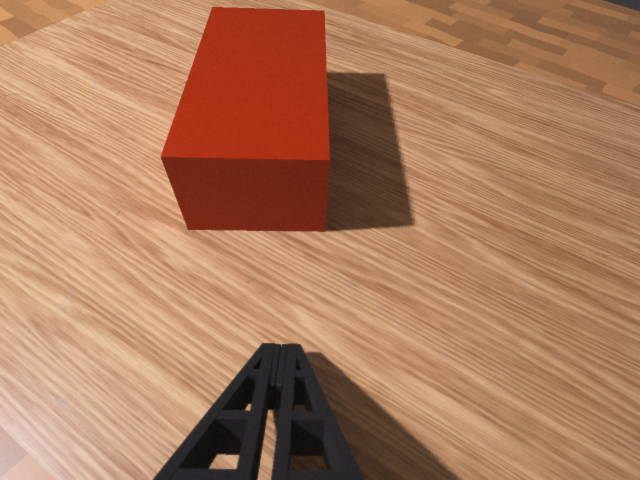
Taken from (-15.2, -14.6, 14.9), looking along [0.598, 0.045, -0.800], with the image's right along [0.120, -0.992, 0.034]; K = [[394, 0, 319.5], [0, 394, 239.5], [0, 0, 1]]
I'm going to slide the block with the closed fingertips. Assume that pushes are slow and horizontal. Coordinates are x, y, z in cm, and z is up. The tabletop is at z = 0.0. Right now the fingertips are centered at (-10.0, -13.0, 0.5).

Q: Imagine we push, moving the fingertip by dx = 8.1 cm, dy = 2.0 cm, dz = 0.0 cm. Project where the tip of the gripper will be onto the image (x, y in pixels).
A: (271, 192)

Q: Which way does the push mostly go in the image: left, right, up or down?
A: up

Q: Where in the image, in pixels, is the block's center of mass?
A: (263, 108)

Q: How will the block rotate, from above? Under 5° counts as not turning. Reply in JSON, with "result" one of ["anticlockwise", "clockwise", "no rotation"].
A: {"result": "no rotation"}
